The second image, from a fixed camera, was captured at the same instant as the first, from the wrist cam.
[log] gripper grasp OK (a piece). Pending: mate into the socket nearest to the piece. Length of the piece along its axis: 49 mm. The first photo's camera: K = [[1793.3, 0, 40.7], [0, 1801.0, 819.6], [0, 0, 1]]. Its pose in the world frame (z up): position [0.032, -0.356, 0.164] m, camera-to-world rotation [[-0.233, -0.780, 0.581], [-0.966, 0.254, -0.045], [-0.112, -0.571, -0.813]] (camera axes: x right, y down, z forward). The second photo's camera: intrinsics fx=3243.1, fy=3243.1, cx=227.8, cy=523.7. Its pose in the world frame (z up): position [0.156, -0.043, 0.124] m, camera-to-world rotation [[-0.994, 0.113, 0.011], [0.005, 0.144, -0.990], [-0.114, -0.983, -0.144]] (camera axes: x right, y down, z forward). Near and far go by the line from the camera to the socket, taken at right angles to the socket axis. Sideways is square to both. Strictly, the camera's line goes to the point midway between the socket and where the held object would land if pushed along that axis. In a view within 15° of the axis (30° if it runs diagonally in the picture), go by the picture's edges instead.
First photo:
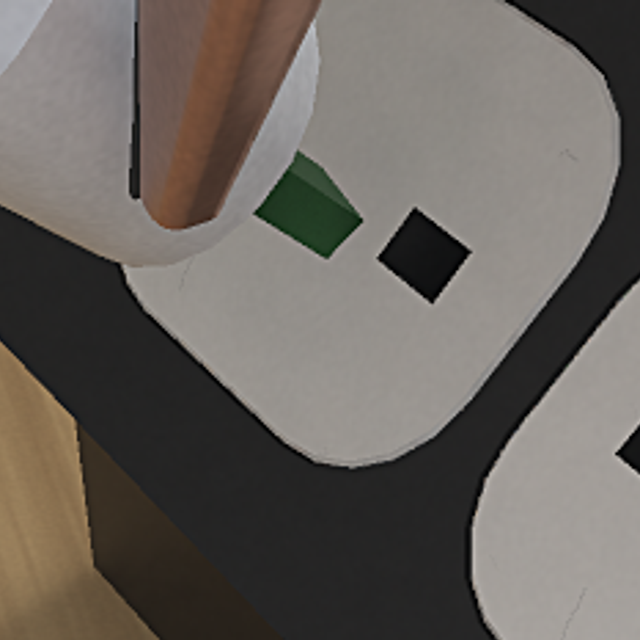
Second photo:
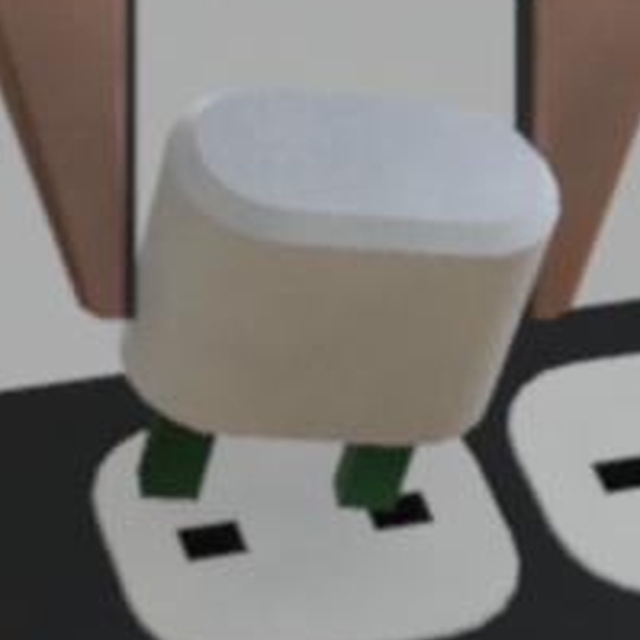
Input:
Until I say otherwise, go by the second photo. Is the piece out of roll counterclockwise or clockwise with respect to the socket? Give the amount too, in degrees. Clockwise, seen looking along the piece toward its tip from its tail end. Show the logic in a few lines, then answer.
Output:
Across its tip, its midline runs from (137, 487) to (389, 500)
Matched to the socket, that would run from (142, 505) to (383, 483)
So it's rolled about 11° clockwise
So: 11° clockwise

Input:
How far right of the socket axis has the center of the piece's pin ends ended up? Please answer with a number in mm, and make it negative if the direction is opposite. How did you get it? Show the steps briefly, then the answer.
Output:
Tip at (264, 494), socket at (306, 525)
Gap along the axis ≈ 6.3 mm
Pushed straight in, it lands at (257, 532)
Its miss has a component of 46.4 px left
Scale that way ≈ 9.04 px/mm
Offset = 46.4 / 9.04 = 5.1 mm
So: -5.1

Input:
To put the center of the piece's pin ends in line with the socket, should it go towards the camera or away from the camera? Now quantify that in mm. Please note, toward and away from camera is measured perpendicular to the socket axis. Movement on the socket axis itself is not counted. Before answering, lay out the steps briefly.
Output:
The second photo: tip at (264, 494), socket at (306, 525)
The first photo: tip at (256, 124), socket at (339, 188)
Let g be the gap along the axis, d the offset away from the second photo's camera, and s the offset to the right in the second photo
s ≈ -5.1 mm
In the second photo it looks 2.4 mm out along the axis: 0.67 g + 0.74 d + 0.01 s = 2.4
In the first photo it looks 8.4 mm out along the axis: 0.64 g - 0.38 d - 0.66 s = 8.4
Solving: g = 6.4 mm, d = -2.5 mm
So: 2.5 mm away

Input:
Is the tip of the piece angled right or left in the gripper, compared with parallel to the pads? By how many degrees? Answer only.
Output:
5° left

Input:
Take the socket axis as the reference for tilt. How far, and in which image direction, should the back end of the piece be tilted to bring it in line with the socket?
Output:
4° to the left

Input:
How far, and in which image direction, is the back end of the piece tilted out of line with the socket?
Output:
4° to the right

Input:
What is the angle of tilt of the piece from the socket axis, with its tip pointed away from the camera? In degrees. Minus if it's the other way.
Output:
-3

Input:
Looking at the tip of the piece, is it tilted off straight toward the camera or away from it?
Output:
Toward
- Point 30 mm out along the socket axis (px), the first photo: (109, 30)
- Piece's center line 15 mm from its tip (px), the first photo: (154, 52)
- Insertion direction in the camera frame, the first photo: [0.66, 0.10, 0.75]
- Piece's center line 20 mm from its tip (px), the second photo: (305, 364)
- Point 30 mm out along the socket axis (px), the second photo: (346, 336)
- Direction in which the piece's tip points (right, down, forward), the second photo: [-0.20, 0.67, 0.71]
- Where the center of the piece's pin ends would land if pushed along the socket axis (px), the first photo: (299, 153)

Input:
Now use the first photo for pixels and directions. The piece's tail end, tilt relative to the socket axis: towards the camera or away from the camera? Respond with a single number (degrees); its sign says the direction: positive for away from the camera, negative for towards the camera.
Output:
-5

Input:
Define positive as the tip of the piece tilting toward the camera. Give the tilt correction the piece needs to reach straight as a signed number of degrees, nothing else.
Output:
5
